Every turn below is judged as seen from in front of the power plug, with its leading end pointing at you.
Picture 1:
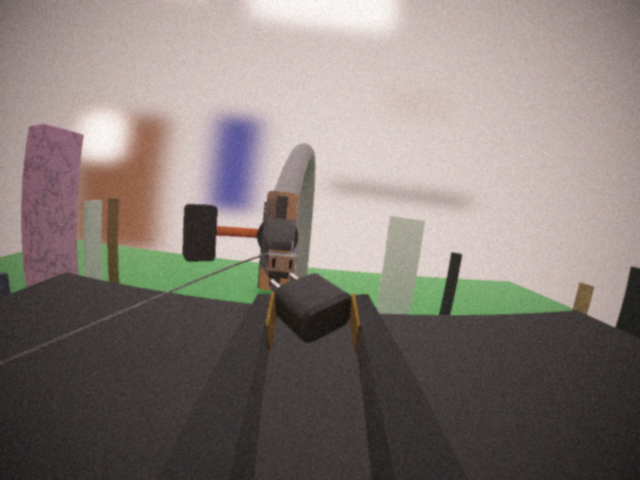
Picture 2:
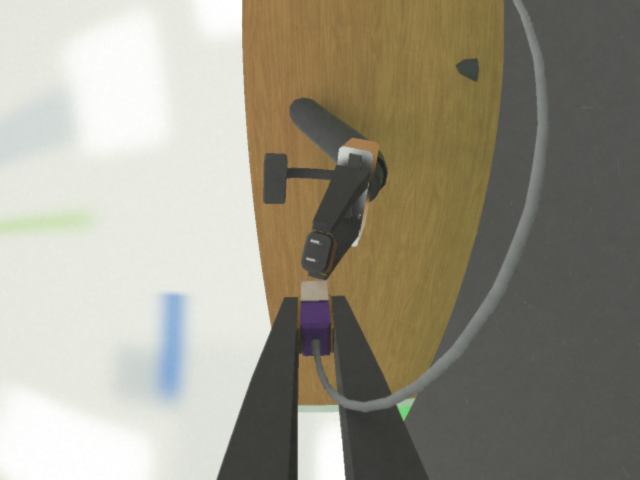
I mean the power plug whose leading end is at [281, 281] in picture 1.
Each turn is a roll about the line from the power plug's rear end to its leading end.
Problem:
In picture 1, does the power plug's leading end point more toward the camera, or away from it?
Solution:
away
